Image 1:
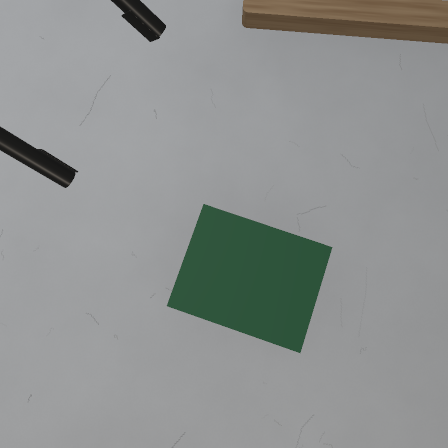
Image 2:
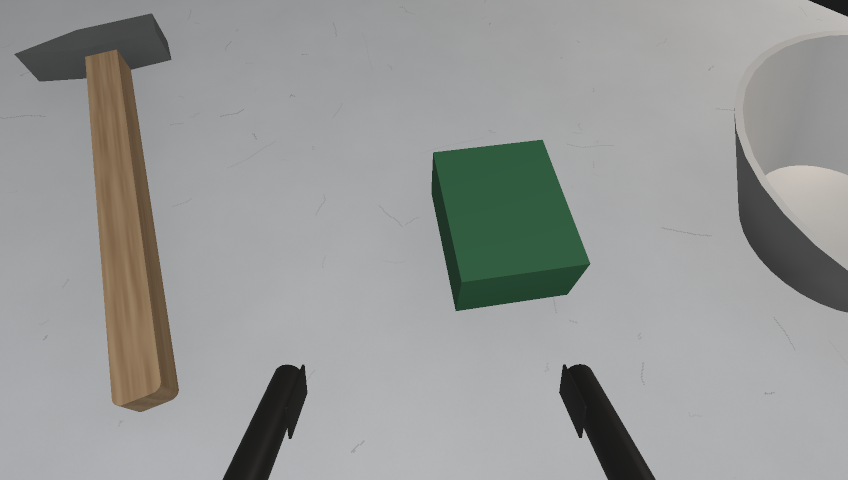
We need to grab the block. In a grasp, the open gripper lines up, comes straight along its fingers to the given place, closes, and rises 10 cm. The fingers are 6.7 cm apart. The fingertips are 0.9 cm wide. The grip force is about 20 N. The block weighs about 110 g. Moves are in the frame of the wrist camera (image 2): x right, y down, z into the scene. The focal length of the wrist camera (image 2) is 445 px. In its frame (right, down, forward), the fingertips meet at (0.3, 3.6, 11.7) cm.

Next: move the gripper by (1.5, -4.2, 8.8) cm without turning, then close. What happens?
A finger hits the block on the way in.
